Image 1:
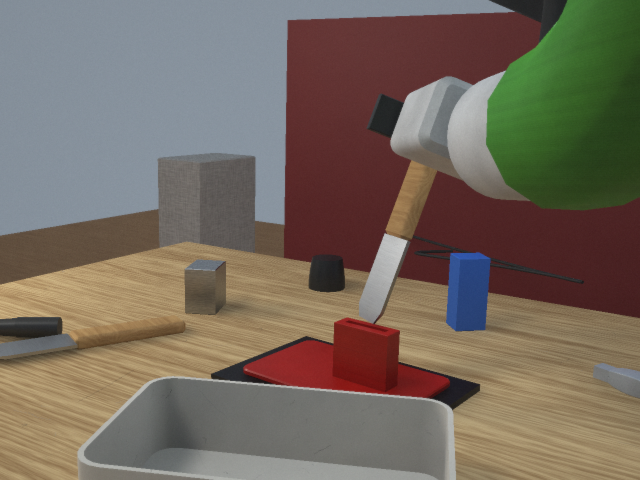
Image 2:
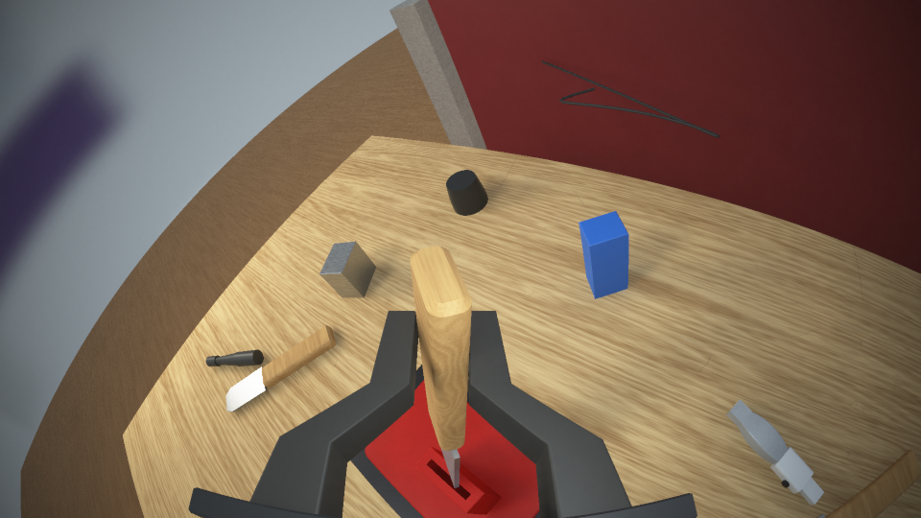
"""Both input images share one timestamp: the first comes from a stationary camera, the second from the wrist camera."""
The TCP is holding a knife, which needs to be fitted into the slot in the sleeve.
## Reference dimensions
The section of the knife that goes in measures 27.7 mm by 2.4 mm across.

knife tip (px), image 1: (366, 320)
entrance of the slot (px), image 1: (366, 326)
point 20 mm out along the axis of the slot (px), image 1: (367, 294)
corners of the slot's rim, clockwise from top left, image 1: (345, 321), (348, 320), (388, 330), (385, 331)
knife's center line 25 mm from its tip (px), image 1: (380, 282)
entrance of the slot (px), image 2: (448, 479)
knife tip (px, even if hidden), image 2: (448, 467)
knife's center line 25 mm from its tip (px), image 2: (447, 451)
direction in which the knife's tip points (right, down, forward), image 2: [-0.01, 0.74, 0.67]
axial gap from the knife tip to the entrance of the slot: 2 mm
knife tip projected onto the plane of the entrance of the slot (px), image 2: (449, 467)
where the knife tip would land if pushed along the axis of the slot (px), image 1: (366, 322)
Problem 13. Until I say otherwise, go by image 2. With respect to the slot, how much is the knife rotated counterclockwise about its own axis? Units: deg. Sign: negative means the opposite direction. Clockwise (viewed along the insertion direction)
-28
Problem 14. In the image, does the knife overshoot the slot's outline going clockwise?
Yes.
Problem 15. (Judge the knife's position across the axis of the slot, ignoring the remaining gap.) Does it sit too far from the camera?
Yes.
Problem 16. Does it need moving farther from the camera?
No.
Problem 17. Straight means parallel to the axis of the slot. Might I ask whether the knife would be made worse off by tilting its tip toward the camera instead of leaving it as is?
No
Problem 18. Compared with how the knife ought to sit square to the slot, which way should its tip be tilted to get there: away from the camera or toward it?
Toward it
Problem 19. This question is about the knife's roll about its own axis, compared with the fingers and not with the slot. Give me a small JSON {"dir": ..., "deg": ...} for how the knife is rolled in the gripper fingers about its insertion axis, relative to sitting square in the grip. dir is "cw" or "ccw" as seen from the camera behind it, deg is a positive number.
{"dir": "ccw", "deg": 17}
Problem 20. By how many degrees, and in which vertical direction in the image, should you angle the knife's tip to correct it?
15° up
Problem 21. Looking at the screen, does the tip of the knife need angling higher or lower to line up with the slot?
Higher
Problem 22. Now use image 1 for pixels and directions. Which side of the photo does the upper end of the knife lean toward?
The right.
